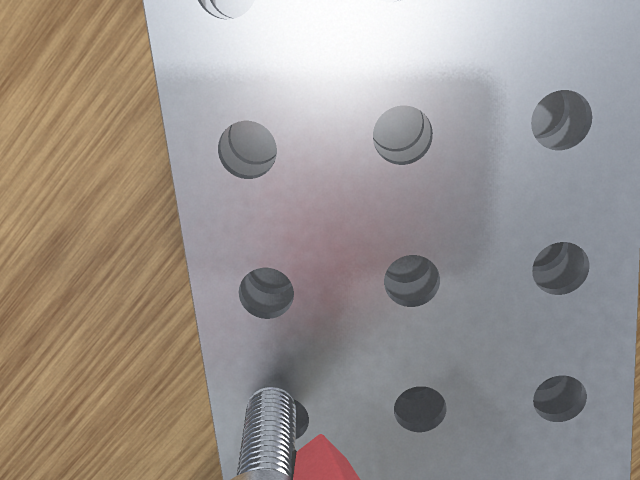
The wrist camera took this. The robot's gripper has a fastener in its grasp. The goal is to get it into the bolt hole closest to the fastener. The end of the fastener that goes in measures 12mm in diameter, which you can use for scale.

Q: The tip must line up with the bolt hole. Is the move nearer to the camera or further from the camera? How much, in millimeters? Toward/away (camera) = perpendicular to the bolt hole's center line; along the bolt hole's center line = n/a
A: Further, 3.0 mm

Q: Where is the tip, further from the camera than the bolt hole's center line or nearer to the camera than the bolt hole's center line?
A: Nearer

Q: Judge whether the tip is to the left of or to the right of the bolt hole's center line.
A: Left

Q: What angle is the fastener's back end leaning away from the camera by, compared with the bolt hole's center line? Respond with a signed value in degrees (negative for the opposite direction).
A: -2.7

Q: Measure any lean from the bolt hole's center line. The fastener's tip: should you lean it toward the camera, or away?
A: toward

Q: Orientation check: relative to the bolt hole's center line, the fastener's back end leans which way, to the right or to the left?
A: Right

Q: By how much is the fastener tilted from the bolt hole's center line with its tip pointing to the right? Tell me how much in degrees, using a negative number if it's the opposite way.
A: -2.4

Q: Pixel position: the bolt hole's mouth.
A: (283, 419)

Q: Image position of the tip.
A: (271, 408)

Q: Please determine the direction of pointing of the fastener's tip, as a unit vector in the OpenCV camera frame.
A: [-0.03, -0.26, 0.96]

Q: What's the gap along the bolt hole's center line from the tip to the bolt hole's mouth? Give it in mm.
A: 0.5 mm

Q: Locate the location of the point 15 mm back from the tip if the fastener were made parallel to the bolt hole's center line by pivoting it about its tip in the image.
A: (265, 445)

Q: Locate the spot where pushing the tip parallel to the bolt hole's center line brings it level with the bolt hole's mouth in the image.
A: (271, 407)

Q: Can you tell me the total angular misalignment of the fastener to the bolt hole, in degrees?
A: 3.6 deg
